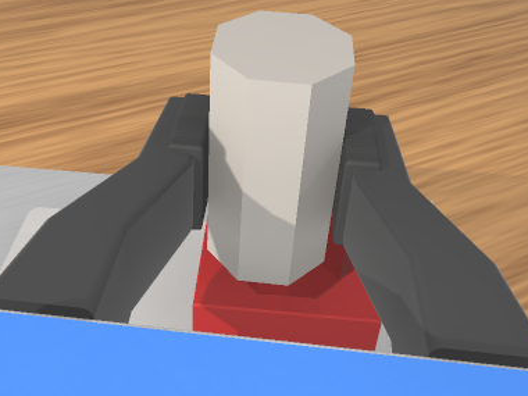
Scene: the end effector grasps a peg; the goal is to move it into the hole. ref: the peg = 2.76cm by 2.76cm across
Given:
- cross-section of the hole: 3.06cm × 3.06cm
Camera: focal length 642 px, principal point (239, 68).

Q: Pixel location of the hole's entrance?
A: (287, 241)

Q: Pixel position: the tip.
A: (266, 237)

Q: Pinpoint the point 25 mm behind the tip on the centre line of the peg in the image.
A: (273, 157)

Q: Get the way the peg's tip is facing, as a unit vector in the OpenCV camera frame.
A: [-0.04, 0.85, 0.53]

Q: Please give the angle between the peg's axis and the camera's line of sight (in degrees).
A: 43 deg

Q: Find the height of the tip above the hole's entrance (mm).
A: 1 mm

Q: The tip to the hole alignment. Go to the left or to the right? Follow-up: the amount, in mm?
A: Right, 5 mm

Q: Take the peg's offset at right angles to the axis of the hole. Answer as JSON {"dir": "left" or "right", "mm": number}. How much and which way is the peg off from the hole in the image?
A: {"dir": "left", "mm": 5}
